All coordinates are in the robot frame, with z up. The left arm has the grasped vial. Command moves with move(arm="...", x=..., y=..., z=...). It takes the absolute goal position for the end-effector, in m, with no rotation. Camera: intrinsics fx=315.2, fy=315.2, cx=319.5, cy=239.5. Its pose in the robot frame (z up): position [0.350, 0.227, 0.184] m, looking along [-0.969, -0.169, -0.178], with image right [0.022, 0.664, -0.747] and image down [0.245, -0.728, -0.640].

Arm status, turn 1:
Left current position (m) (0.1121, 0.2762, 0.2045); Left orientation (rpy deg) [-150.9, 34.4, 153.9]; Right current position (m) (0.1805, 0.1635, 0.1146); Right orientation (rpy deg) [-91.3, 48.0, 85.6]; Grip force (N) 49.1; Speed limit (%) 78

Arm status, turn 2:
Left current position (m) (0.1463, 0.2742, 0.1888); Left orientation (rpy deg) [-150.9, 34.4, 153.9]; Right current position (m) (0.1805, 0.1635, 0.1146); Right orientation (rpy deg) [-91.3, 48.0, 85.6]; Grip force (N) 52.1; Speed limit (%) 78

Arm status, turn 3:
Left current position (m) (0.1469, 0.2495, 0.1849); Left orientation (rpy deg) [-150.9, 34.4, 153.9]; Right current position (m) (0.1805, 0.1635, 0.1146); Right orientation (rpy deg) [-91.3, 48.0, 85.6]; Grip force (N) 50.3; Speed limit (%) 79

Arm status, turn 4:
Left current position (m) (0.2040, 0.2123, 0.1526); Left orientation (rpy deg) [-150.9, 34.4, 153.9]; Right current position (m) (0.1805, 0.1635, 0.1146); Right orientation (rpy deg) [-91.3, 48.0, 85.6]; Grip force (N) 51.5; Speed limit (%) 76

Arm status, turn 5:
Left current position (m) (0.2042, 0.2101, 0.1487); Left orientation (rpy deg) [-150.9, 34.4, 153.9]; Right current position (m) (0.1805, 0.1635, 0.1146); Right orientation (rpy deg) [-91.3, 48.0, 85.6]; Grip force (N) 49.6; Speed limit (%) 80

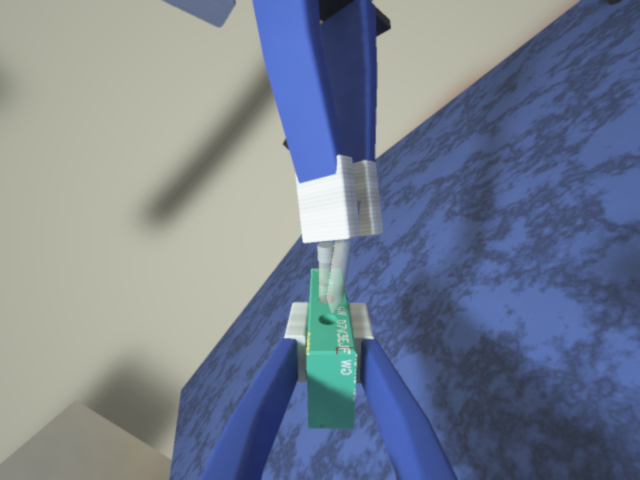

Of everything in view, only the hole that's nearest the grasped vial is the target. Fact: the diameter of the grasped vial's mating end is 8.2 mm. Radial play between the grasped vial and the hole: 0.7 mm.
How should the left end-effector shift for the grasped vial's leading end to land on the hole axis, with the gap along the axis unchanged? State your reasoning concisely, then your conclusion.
Now at (0.2042, 0.2101, 0.1487)
Move by (0.0027, -0.0020, 0.0019)
x: 0.2042 + 0.0027 = 0.2069
y: 0.2101 - 0.0020 = 0.2081
z: 0.1487 + 0.0019 = 0.1506
Answer: move(arm="left", x=0.2069, y=0.2081, z=0.1506)

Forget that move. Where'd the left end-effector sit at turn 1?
(0.1121, 0.2762, 0.2045)

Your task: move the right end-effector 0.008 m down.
move(arm="right", x=0.1805, y=0.1635, z=0.1066)
